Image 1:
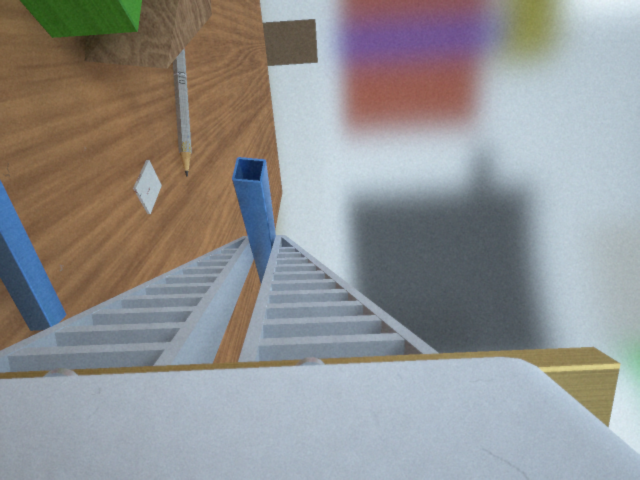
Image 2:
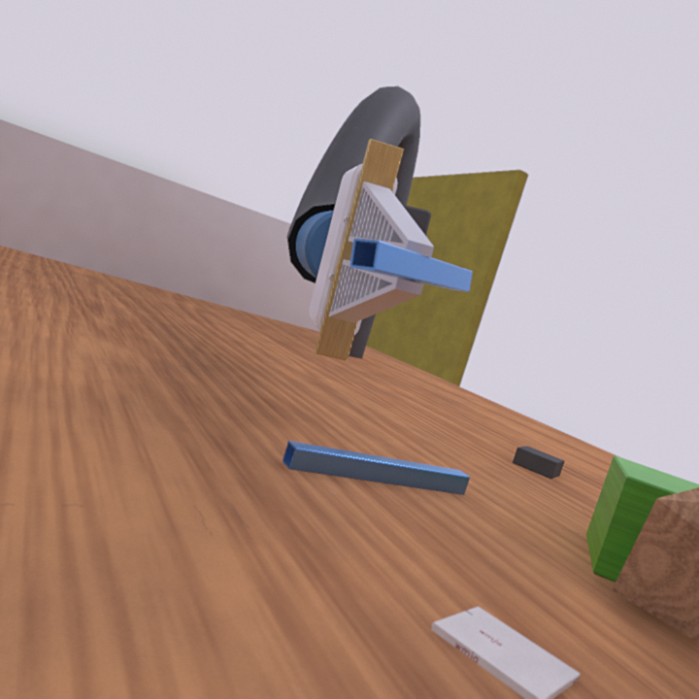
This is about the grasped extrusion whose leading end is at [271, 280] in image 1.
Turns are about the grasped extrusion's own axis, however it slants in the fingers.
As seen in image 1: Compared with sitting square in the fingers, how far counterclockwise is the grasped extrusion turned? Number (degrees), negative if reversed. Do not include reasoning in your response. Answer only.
-7
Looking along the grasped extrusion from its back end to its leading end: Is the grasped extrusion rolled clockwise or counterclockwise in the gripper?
Clockwise
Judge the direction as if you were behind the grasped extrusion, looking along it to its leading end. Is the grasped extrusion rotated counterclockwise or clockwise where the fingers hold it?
Clockwise
